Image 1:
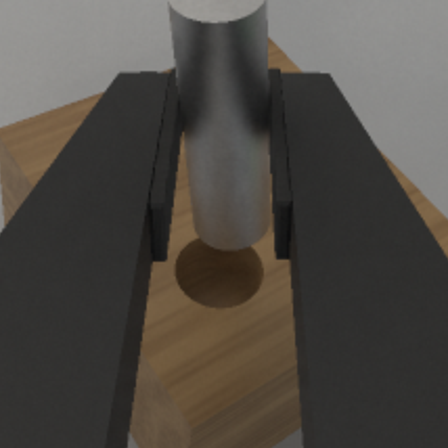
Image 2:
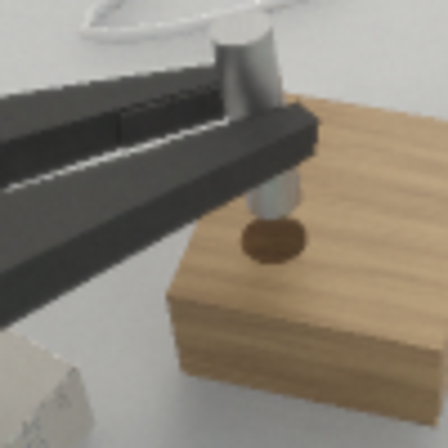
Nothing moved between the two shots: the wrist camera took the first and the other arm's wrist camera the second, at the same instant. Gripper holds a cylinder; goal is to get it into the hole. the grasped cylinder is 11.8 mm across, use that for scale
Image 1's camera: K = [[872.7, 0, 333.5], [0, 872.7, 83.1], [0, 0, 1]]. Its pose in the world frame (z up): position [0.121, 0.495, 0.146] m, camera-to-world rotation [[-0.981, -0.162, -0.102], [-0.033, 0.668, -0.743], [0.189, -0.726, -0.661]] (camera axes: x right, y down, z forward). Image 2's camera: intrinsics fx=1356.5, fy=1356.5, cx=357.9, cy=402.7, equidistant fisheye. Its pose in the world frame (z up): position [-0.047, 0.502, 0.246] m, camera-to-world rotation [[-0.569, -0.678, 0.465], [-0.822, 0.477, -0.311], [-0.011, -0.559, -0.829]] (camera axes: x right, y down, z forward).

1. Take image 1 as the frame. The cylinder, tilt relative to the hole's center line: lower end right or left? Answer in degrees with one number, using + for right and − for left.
9
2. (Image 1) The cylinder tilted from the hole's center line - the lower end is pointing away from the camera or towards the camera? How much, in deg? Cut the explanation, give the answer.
1 degree away
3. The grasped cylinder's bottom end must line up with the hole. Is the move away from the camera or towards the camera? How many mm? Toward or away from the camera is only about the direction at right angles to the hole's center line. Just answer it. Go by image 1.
1 mm towards
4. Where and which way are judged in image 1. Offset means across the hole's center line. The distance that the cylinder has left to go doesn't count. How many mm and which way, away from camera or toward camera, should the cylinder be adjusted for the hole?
1 mm toward the camera.
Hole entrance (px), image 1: [219, 269]
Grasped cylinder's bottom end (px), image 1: [232, 218]
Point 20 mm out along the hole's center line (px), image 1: [233, 189]
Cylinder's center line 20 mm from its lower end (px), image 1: [226, 126]
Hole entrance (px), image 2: [273, 239]
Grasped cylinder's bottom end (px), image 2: [274, 200]
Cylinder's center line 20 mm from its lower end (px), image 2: [259, 123]
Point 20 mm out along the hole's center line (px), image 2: [267, 174]
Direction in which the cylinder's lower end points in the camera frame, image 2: [0.11, 0.65, 0.75]
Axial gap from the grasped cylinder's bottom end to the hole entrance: 12 mm
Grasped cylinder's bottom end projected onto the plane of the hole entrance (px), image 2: [277, 239]
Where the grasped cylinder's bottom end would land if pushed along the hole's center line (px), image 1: [223, 266]
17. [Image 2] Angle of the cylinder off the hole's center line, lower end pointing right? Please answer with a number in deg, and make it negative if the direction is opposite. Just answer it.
5
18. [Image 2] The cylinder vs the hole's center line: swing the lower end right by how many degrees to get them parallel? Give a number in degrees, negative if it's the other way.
-5
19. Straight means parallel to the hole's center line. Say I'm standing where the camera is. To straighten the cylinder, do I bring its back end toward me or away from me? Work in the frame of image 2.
Toward
